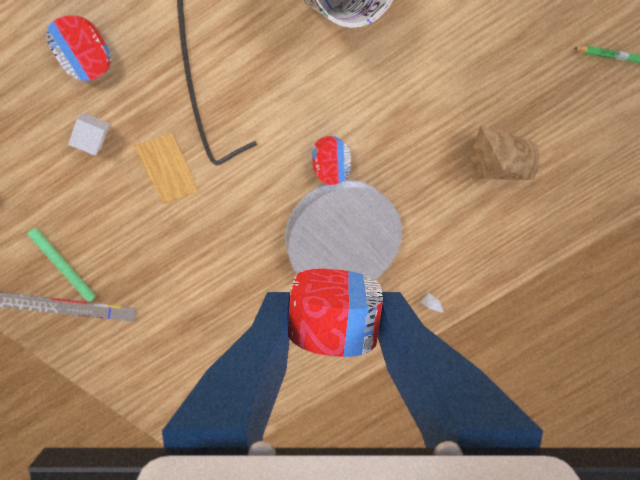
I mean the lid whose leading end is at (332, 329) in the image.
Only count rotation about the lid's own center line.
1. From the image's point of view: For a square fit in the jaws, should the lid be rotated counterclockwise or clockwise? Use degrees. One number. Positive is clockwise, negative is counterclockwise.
-4
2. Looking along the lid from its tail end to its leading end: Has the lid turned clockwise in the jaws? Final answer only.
Yes
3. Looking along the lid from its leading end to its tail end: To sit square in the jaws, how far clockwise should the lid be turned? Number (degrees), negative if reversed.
4
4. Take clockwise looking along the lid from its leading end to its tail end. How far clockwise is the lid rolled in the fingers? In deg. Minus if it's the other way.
-4
